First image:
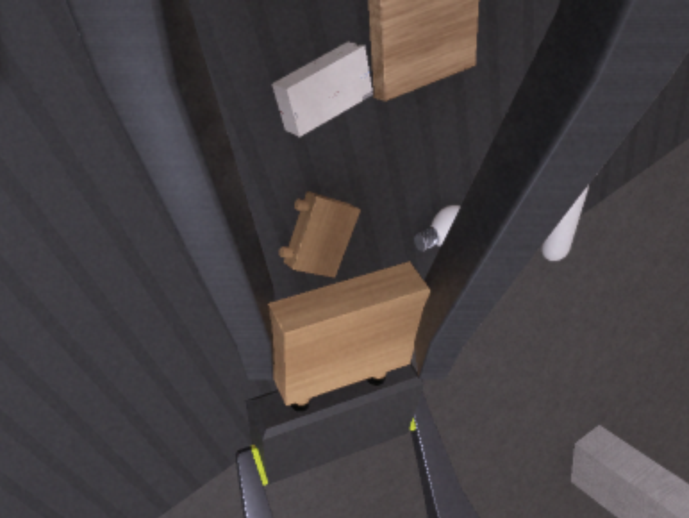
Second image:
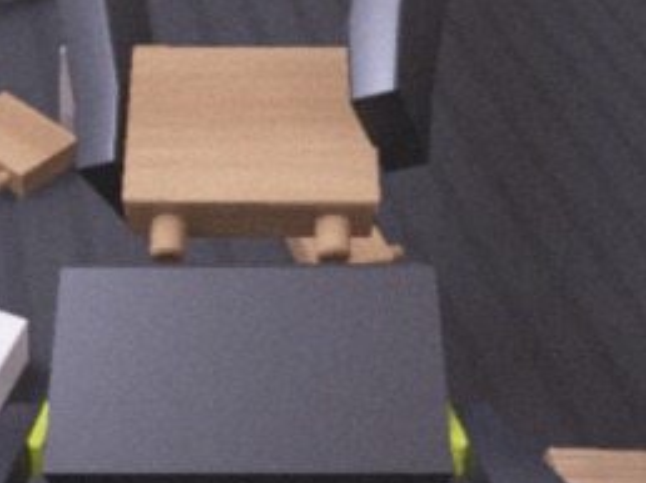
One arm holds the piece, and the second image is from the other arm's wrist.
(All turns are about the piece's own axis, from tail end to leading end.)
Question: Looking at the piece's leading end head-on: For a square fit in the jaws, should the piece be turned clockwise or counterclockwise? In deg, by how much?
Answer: Counterclockwise, 22 deg
